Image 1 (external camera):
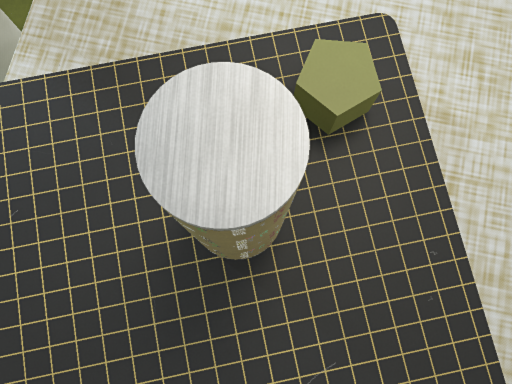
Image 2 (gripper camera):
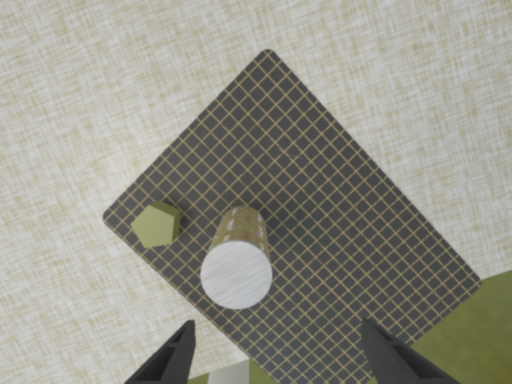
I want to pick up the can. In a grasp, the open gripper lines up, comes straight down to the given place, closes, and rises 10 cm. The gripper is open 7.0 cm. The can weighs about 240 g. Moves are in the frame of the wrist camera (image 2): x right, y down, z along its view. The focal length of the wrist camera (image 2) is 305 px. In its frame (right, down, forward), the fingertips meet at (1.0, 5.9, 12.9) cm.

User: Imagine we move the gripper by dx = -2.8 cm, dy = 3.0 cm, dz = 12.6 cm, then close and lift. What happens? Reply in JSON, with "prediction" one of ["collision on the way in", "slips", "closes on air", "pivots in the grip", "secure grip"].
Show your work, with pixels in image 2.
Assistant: Open fingertips: (192, 298) and (275, 297)
Their height above the table: 10.9 cm
Way in: clear.
The fingers overlap it by 2.5 cm from their tips.
They meet a corner or a slope.
That's too steep for friction to hold.
Answer: {"prediction": "slips"}

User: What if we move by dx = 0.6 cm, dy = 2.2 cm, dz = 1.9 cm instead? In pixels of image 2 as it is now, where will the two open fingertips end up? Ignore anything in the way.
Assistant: (215, 359) and (359, 358)

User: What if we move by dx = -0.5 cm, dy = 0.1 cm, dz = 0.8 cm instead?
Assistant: (188, 326) and (344, 324)

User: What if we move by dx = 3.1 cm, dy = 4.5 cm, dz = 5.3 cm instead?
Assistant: (264, 367) and (381, 366)

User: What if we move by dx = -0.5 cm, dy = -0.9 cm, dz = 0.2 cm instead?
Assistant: (185, 308) and (348, 307)

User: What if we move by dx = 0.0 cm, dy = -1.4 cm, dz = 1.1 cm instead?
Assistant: (200, 290) and (353, 289)

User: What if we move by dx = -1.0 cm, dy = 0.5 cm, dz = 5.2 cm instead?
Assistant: (195, 300) and (313, 299)

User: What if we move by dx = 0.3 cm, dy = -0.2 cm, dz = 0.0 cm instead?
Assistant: (203, 327) and (369, 326)

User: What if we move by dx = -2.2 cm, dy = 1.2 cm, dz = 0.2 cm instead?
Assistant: (145, 358) and (308, 357)
